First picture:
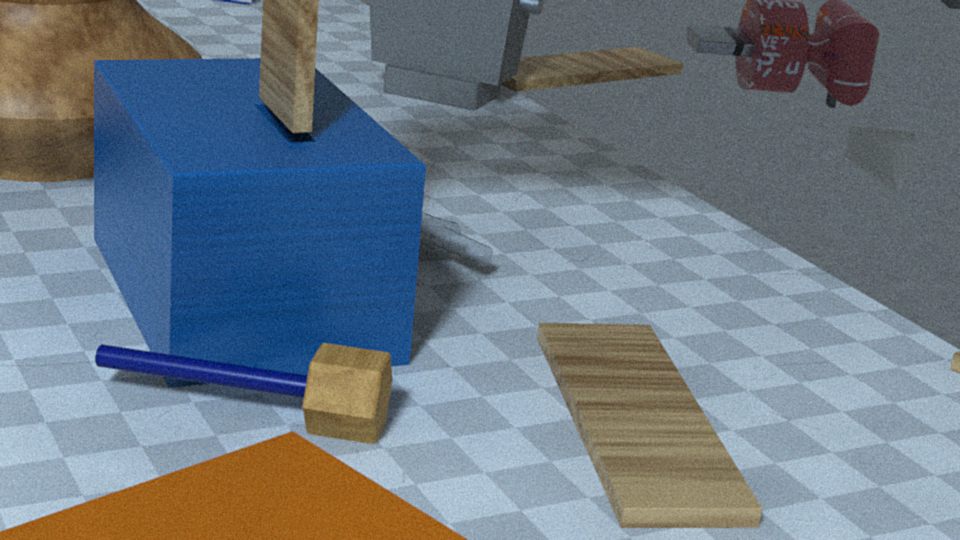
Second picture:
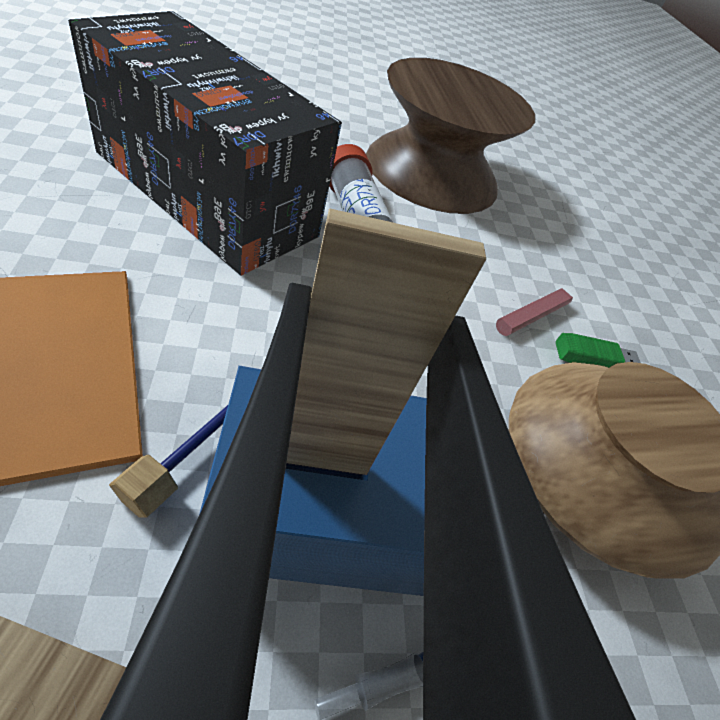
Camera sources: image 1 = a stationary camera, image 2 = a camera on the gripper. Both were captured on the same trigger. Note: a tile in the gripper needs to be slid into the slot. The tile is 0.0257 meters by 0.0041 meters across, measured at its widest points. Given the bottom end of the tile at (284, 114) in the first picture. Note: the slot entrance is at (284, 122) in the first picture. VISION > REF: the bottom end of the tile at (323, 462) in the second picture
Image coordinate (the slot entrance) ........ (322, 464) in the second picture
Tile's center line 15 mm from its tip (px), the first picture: (287, 45)
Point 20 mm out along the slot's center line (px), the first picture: (288, 30)
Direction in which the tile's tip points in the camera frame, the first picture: [-0.09, 0.93, 0.37]
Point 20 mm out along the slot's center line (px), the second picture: (335, 430)
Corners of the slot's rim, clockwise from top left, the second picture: (276, 448), (368, 462), (367, 480), (273, 466)
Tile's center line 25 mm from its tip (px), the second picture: (340, 416)
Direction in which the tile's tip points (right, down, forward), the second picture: [-0.22, 0.61, 0.77]
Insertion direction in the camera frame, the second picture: [-0.22, 0.61, 0.77]
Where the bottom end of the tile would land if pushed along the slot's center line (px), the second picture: (322, 464)
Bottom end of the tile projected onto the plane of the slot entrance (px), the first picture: (284, 122)

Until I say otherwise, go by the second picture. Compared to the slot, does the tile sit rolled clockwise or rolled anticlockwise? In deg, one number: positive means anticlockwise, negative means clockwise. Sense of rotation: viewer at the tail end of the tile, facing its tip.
0

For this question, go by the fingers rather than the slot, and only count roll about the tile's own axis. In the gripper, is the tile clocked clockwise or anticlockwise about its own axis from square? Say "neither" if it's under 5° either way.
neither

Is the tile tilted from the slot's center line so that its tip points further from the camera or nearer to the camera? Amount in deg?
0°

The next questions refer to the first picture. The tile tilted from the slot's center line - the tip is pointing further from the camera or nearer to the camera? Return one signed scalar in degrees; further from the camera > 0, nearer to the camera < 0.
0

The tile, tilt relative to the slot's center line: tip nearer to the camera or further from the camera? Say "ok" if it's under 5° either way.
ok
